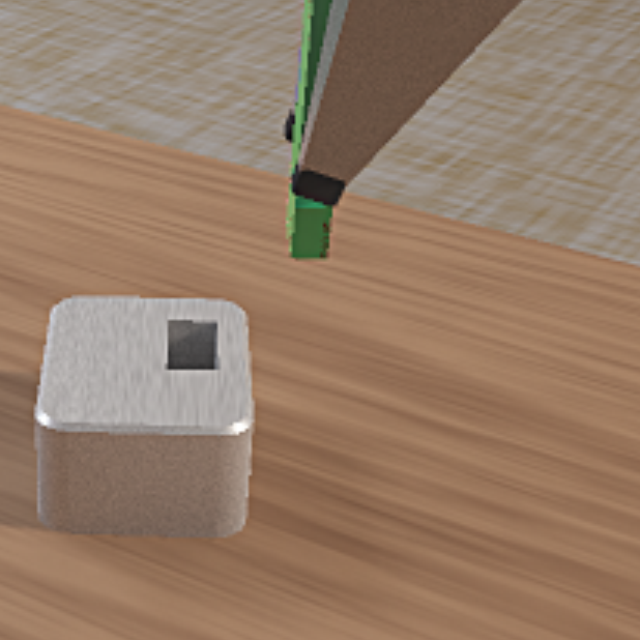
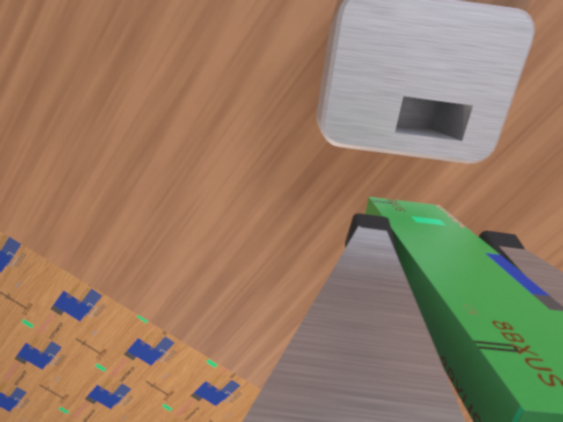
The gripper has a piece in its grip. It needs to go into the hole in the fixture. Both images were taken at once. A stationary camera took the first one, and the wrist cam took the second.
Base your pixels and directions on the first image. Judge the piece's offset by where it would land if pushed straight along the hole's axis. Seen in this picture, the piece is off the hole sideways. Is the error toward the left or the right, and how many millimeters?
Toward the right, 27 mm

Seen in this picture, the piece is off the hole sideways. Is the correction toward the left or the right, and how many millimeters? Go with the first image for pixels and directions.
Toward the left, 27 mm

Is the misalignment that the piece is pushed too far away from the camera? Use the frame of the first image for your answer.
No

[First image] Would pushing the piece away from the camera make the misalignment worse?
No

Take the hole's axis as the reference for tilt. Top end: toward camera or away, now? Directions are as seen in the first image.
away

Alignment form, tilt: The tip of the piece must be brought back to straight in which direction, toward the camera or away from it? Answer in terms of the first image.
The tip must be brought back 3° away from the camera.
